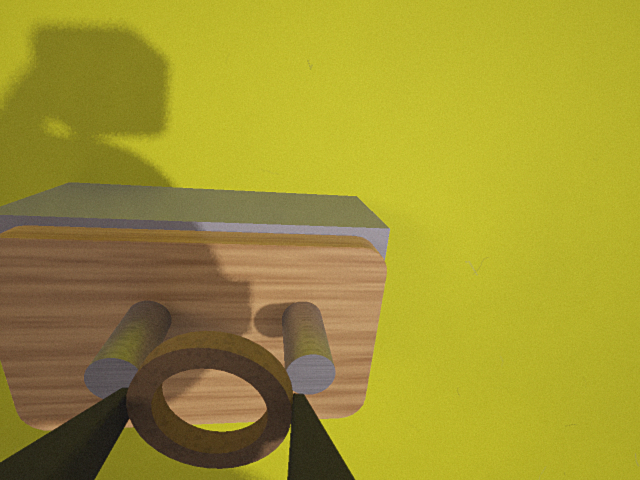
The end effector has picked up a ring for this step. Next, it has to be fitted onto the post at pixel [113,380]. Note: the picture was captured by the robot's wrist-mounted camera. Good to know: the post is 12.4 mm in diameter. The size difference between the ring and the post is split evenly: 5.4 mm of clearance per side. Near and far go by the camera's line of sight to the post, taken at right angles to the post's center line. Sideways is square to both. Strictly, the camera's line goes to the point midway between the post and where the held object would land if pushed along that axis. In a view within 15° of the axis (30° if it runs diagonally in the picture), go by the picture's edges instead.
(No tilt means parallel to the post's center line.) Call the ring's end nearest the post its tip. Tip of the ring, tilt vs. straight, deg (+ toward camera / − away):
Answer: 3°

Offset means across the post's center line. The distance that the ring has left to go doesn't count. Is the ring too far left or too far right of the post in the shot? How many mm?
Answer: Right, 21.4 mm

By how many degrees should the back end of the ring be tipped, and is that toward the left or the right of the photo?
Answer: 6°, toward the right.

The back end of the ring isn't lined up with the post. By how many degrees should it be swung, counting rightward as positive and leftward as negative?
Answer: +6°

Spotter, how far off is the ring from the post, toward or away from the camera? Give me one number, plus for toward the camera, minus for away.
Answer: +9.9 mm
